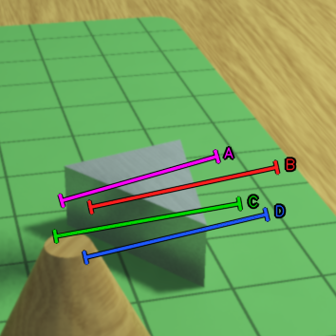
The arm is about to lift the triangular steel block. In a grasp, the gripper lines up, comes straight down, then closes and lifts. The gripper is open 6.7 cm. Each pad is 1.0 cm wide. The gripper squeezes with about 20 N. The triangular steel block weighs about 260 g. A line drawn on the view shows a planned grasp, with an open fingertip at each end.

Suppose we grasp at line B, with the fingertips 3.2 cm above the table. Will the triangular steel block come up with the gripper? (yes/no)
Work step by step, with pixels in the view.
Open fingertips: [90, 207] and [276, 167]
Way in: clear.
Between the pads: nothing. They close 0.8 cm short of it.
Answer: no
